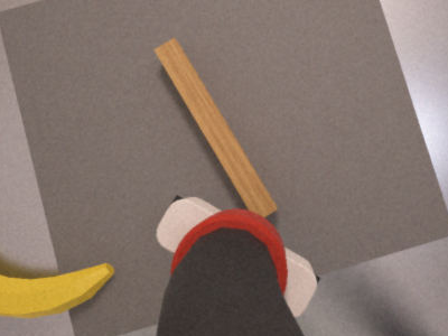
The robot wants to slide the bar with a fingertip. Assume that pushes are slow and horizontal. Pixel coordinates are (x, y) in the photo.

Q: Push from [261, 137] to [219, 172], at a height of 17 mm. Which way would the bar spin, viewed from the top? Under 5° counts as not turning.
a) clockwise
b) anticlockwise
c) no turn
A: a
